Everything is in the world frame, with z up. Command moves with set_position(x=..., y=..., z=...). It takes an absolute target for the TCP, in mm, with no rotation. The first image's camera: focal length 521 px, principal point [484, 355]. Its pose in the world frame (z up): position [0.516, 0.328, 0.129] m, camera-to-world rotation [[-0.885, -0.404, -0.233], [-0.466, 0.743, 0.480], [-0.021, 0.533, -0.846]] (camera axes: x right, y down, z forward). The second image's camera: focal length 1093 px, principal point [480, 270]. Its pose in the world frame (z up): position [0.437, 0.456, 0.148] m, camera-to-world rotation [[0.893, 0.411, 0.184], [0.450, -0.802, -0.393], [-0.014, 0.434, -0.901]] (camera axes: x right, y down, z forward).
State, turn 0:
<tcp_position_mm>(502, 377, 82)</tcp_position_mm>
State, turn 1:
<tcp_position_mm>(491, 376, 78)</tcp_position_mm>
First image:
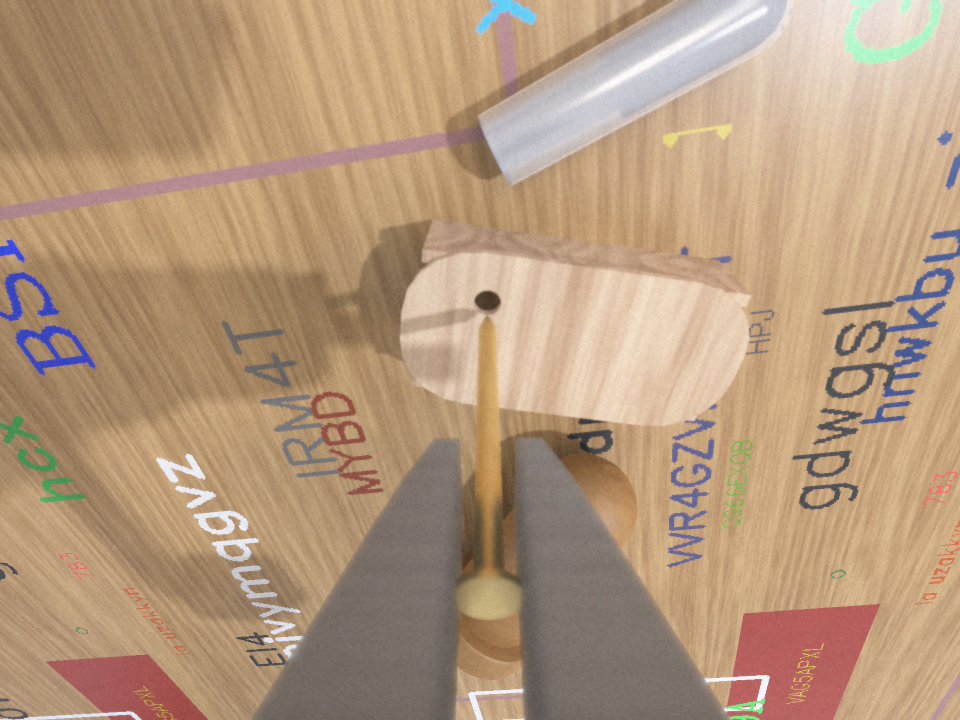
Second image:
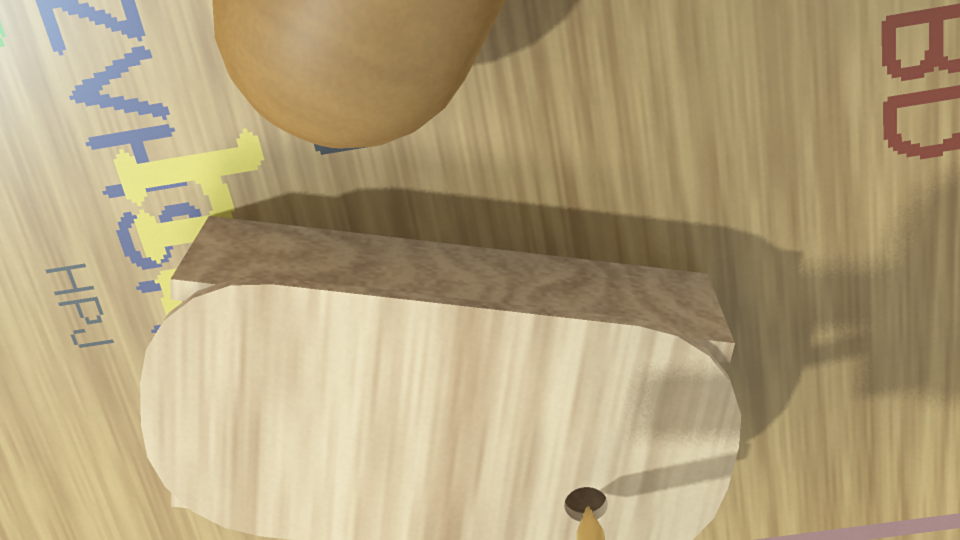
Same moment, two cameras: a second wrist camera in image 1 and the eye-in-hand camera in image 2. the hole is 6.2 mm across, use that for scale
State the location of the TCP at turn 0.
(502, 377, 82)
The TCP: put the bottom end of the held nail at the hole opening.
set_position(x=492, y=374, z=75)
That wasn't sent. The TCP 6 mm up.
set_position(x=491, y=376, z=84)
